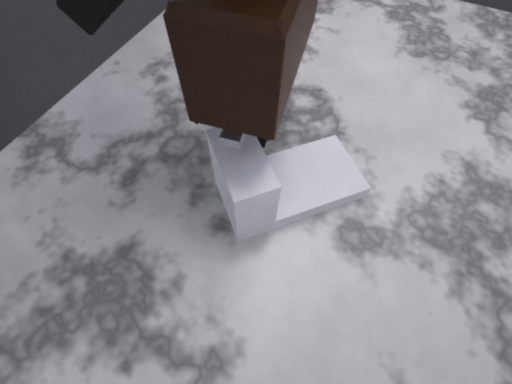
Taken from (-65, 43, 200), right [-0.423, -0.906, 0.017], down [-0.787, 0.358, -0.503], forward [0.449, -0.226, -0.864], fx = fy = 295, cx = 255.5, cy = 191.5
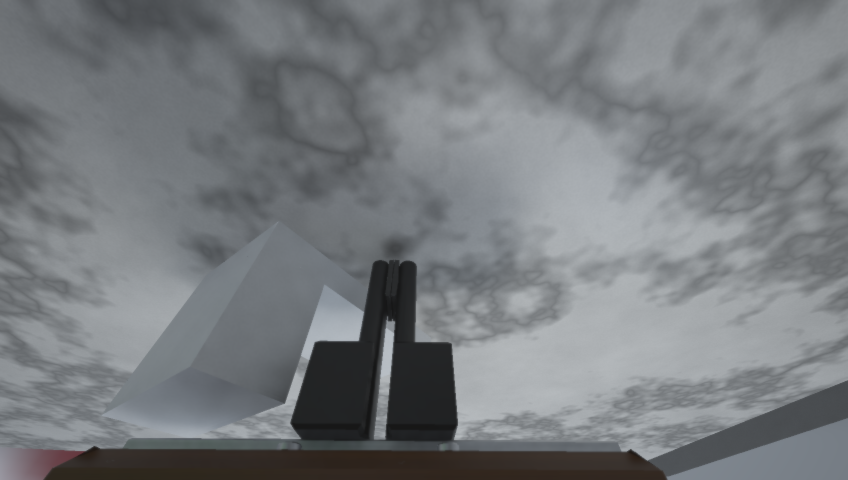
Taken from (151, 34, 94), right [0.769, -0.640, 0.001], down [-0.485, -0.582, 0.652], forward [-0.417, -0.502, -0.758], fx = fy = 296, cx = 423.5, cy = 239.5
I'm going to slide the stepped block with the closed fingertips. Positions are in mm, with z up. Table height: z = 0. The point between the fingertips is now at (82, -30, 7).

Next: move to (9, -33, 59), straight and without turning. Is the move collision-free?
No
